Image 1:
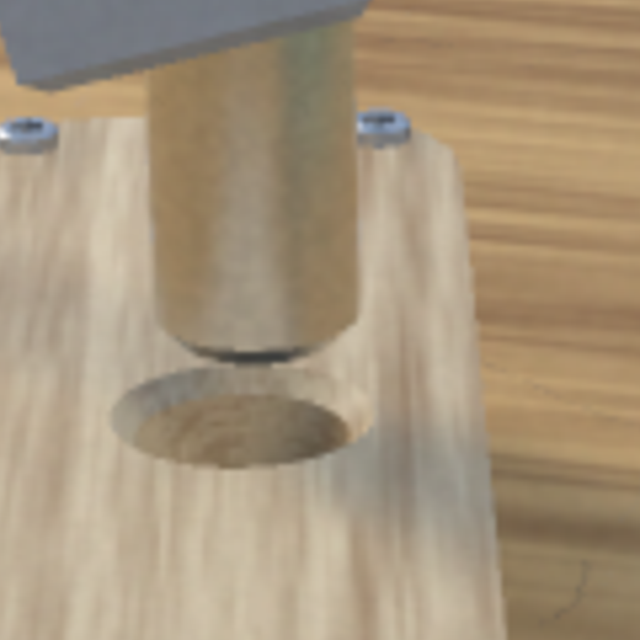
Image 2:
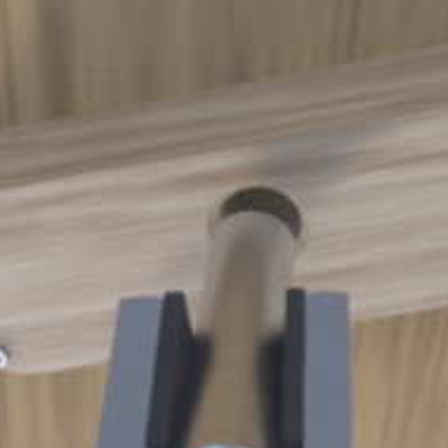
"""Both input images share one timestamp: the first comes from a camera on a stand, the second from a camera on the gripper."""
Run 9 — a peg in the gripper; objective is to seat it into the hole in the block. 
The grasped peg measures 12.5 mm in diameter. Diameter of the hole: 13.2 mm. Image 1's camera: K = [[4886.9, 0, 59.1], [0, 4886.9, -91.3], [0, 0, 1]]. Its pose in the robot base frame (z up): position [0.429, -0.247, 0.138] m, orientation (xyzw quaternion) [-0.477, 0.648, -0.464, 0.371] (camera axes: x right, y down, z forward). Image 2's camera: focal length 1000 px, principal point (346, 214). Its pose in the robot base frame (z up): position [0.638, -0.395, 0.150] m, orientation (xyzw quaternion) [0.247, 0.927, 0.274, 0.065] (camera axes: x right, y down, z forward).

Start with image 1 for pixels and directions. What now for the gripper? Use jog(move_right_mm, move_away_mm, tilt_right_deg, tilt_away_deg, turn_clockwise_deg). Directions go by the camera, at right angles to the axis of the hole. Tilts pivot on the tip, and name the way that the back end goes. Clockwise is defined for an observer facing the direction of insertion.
jog(-1.1, -0.2, 0, 0, 0)

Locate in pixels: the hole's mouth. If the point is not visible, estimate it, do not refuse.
(241, 414)

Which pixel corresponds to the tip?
(257, 334)

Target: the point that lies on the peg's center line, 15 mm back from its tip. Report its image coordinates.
(250, 99)

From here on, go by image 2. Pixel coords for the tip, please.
(253, 241)

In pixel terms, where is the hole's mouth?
(258, 228)

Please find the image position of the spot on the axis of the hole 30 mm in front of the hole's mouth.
(244, 356)

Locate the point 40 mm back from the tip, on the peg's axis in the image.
(231, 436)

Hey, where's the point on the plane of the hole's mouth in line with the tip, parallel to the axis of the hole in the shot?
(255, 222)

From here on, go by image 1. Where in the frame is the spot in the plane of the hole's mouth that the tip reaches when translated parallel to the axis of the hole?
(259, 412)
